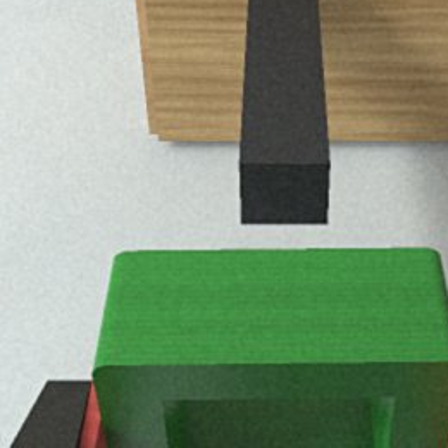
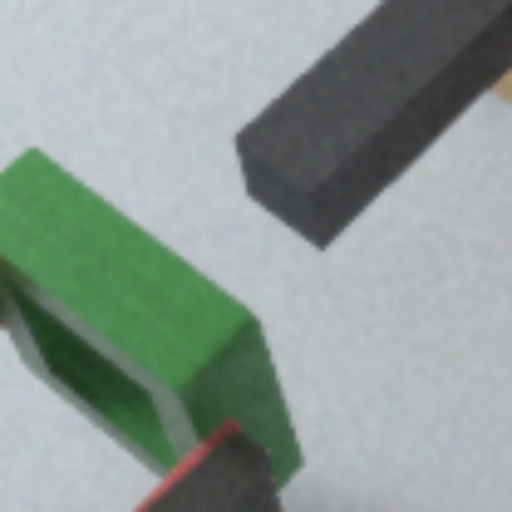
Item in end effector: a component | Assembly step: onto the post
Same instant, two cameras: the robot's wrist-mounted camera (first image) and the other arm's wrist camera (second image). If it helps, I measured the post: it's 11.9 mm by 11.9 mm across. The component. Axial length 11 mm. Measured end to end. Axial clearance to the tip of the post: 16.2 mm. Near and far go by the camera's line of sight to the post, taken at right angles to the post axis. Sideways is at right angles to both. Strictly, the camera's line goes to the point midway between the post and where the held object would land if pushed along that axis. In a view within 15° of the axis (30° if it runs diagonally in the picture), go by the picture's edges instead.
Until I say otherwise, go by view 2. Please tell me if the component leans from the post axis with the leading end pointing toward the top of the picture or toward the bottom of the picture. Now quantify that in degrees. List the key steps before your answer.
Leading end at [171, 307]
10 mm back along its center line: [104, 374]
If it were straight, that would be at [103, 372]
The difference has a component of 2.4 px toward the bottom of the picture
At about 9.34 px/mm, that's 2.4 / 9.34 = 0.3 mm
Its back end leans asin(0.3 / 10) = 2° that way, so its leading end points toward the top of the picture
So: 2° up
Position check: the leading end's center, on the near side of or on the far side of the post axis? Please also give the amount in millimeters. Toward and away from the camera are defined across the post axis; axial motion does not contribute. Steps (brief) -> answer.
View 2: leading end at [171, 307], post at [278, 194]
View 1: leading end at [277, 340], post at [284, 195]
Let g be the gap along the axis, d the offset away from view 2's camera, and s the offset downward in view 2
s ≈ 1.0 mm
In view 2 it looks 16.5 mm out along the axis: 0.95 g + 0.32 d = 16.5
In view 1 it looks -1.0 mm across the axis (right is positive): -0.49 d + 0.87 s = -1.0
Solving: g = 16.1 mm, d = 3.8 mm
So: 3.8 mm to the far side
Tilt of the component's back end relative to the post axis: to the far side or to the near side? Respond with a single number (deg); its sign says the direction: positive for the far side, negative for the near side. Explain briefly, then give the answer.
If it were straight, the component would be seen about 75° from end-on
It's seen about 77° from end-on
Its back end leans 77 - 75 = 2° to the far side, so its leading end points to the near side
So: +2
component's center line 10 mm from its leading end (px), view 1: [278, 443]
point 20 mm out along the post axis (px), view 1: [285, 356]
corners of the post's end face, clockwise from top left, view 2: [233, 136], [310, 193], [322, 251], [247, 196]
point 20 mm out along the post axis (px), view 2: [146, 319]
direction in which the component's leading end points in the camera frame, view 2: [0.62, -0.61, 0.50]
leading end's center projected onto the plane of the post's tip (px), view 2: [276, 208]
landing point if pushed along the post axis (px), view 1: [277, 214]
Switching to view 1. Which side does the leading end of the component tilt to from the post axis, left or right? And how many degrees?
1° left
